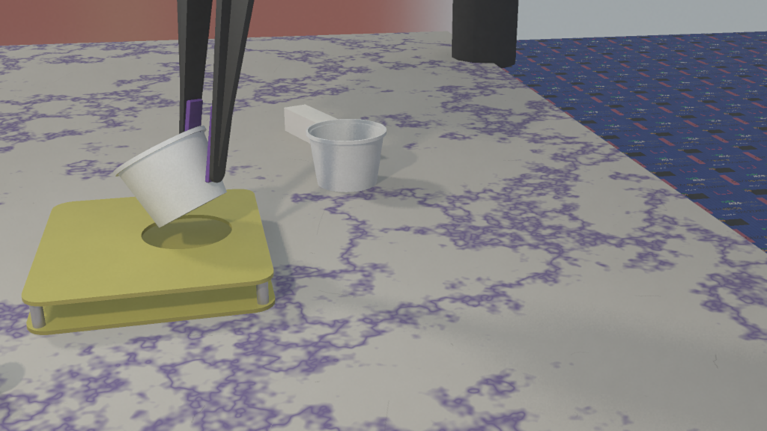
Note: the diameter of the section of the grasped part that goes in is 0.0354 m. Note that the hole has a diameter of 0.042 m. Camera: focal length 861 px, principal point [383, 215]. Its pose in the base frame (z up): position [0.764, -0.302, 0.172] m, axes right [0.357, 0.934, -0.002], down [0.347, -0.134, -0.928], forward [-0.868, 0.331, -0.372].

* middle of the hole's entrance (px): [187, 231]
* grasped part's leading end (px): [193, 209]
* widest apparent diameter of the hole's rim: 91 px
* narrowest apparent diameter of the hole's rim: 33 px
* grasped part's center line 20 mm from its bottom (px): [172, 172]
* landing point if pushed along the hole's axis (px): [195, 228]

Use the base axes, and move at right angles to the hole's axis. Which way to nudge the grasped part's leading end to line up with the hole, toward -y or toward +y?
-y

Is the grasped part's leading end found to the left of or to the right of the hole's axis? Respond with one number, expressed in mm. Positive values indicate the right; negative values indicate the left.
3.8

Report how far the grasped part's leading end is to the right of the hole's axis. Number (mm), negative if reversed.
3.8

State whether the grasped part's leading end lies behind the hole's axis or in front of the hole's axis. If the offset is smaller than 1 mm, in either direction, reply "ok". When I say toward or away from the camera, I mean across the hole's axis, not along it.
behind

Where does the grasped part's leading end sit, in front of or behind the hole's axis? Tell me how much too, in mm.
2.7 mm behind

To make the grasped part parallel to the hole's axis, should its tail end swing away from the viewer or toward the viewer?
toward

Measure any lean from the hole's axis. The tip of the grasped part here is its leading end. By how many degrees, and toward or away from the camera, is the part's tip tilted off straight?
22 degrees, toward the camera.

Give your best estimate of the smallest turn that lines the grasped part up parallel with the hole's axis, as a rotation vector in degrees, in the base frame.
[-21, 23, 0]

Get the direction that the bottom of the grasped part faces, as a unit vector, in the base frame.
[0.39, 0.35, -0.85]

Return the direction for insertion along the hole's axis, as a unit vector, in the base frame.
[0.00, 0.00, -1.00]

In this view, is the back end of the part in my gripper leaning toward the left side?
Yes
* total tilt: 32°
